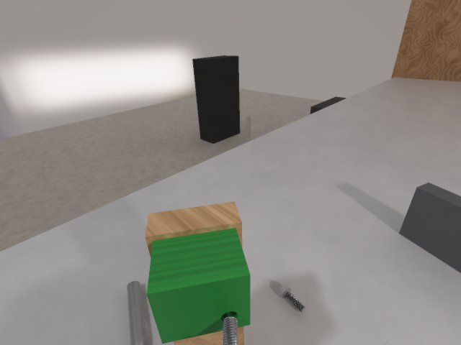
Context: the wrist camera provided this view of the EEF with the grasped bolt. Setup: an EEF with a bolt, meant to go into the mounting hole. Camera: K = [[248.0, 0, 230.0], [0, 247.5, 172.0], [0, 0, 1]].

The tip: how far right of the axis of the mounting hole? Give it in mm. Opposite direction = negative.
0
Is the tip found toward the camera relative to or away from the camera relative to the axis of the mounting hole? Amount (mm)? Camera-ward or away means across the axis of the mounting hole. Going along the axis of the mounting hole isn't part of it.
0 mm
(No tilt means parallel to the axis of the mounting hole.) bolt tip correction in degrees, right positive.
-10.6
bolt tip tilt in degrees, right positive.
10.6
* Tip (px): (230, 320)
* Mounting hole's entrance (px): (229, 316)
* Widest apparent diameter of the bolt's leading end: 14 px
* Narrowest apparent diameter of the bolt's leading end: 8 px
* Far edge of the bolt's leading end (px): (231, 324)
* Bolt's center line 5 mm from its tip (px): (230, 332)
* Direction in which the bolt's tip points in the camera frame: [0.00, -0.48, 0.88]
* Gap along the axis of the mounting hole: 2 mm
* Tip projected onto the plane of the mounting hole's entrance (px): (229, 316)
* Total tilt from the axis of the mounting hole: 10.7°
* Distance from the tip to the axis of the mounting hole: 0 mm
